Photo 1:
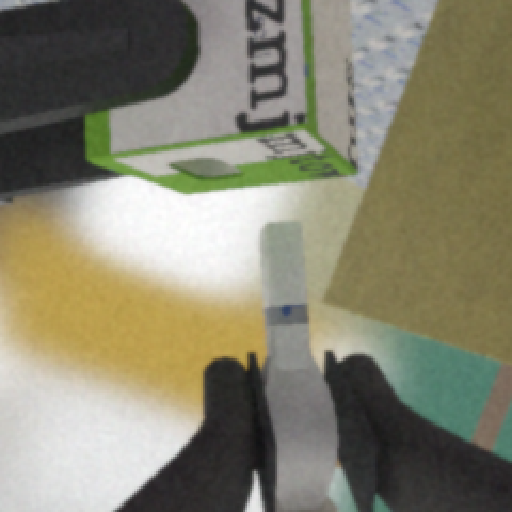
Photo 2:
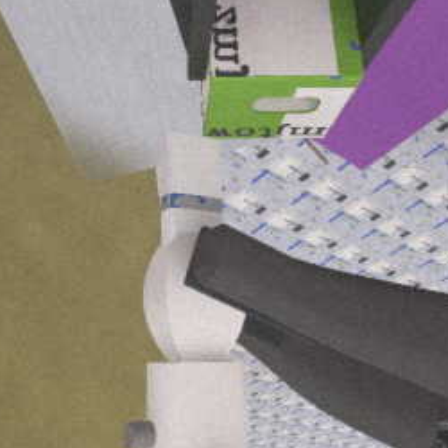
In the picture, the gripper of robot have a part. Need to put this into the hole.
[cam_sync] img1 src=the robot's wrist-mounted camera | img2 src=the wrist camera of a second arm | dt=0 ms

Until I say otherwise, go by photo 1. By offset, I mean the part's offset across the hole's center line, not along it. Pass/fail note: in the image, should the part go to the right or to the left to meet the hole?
To the left
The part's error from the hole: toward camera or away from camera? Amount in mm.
Away from camera, 19 mm.
